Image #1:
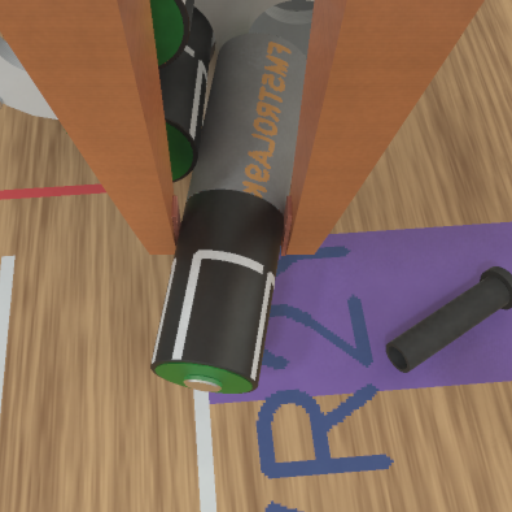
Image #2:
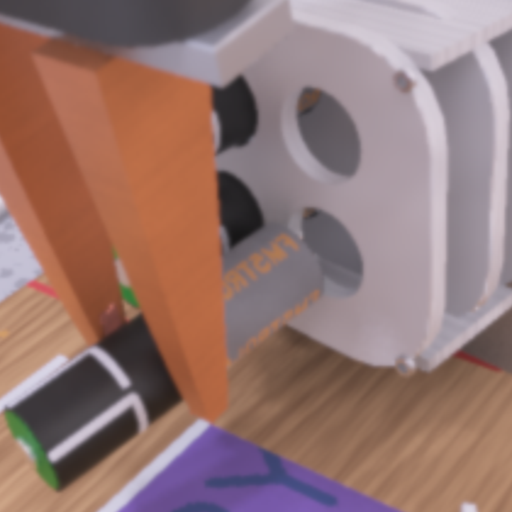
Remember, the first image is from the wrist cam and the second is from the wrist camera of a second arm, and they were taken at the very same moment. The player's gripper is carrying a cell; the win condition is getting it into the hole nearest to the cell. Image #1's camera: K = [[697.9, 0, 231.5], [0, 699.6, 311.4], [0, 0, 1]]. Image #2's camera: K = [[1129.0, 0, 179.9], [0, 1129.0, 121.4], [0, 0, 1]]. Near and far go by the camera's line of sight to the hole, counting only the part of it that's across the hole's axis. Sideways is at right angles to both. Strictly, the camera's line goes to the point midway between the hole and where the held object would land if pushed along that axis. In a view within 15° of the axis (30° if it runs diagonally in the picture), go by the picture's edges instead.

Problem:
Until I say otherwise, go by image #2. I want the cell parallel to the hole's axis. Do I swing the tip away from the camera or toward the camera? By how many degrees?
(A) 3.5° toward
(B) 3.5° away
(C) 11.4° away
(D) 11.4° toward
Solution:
C
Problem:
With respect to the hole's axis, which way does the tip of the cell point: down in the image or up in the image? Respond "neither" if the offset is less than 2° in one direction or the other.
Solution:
up
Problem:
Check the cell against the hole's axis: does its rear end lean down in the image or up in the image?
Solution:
down
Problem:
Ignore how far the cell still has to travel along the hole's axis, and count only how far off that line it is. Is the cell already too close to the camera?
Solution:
No
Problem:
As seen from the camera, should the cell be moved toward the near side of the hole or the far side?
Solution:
near
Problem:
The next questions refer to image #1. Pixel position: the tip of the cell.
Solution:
(263, 64)
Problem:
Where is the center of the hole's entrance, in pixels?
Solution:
(297, 45)
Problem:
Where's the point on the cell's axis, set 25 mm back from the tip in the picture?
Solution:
(242, 173)
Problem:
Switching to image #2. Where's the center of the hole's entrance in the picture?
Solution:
(324, 253)
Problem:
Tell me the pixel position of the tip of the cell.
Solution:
(294, 260)
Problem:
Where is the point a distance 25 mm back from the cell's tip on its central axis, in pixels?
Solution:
(200, 327)
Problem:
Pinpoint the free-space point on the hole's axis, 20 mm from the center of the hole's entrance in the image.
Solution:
(255, 297)
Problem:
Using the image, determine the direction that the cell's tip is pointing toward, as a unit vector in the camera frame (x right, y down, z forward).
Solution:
[0.77, -0.47, 0.43]
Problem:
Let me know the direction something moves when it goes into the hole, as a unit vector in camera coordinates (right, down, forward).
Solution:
[0.73, -0.35, 0.59]
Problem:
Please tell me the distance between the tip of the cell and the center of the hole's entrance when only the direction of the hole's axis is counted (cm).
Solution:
0.18 cm
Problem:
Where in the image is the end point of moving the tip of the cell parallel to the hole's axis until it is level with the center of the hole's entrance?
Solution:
(300, 256)
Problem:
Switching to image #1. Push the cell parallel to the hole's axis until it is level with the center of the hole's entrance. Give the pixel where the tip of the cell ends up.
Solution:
(263, 58)
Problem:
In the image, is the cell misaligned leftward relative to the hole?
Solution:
Yes
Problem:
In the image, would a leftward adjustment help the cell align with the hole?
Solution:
No
